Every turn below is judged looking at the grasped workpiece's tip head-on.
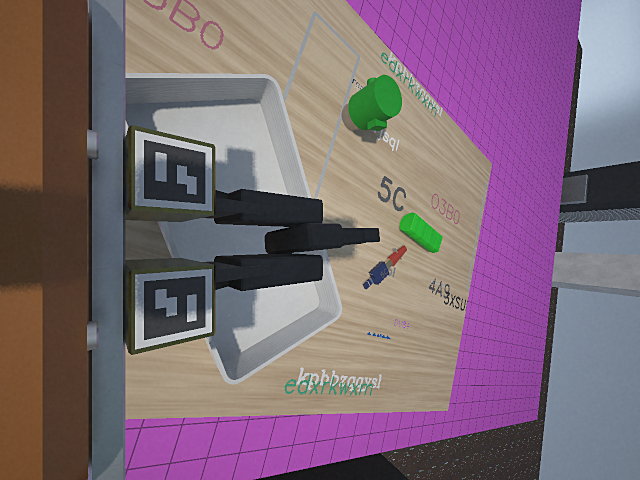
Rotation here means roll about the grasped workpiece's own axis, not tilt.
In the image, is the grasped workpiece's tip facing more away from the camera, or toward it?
Away
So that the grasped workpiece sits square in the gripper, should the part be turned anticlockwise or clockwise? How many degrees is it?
Anticlockwise, 6 degrees
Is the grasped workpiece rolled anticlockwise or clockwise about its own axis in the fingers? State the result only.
Clockwise
